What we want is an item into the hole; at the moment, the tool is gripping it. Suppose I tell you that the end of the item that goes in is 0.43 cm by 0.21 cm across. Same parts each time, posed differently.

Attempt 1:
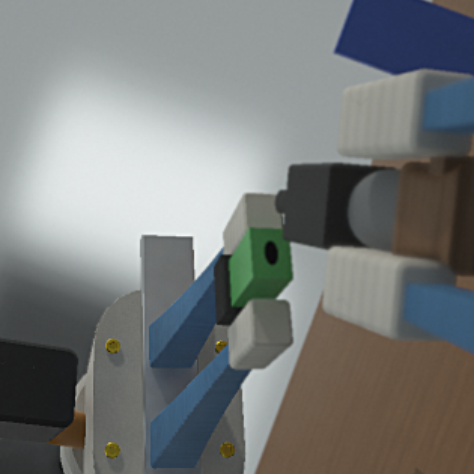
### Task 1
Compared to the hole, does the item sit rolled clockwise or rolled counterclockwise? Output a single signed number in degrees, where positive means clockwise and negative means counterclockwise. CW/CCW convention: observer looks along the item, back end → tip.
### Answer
0

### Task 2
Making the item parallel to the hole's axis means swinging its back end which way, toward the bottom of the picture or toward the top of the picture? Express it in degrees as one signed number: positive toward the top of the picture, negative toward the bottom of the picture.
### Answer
27

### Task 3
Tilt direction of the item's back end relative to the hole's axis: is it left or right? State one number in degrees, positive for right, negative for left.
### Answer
6

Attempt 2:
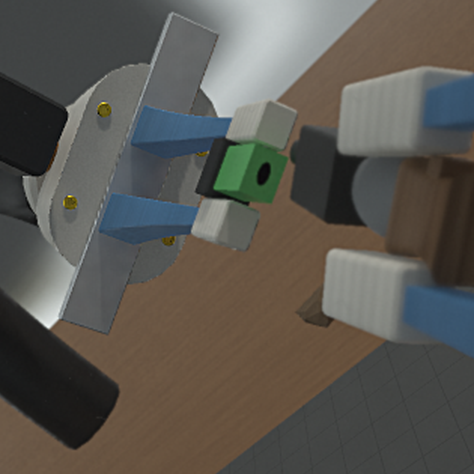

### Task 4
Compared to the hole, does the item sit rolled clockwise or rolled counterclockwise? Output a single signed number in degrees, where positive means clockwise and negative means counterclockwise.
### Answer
-17

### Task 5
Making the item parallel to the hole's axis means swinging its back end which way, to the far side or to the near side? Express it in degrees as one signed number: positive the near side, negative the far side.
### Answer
-4

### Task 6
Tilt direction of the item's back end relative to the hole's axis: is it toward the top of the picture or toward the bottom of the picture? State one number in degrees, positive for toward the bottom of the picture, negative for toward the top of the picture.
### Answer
10

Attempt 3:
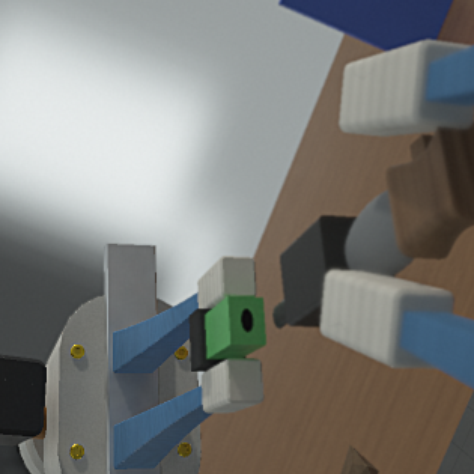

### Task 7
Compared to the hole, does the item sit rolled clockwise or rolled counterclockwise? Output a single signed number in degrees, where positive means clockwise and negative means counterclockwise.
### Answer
0

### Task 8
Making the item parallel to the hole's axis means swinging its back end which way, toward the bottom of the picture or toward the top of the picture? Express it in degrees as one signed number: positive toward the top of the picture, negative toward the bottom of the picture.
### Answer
-4

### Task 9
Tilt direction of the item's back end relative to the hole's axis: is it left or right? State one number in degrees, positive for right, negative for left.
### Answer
1

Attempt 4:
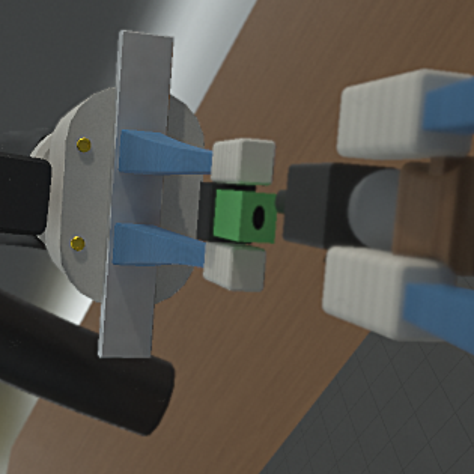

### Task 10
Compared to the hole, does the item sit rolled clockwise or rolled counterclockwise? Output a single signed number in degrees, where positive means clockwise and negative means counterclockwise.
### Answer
0

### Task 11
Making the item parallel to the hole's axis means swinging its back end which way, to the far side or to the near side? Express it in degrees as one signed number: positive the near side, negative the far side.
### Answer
0

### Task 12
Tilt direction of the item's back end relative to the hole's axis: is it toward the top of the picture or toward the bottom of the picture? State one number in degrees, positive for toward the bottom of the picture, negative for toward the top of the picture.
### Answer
0
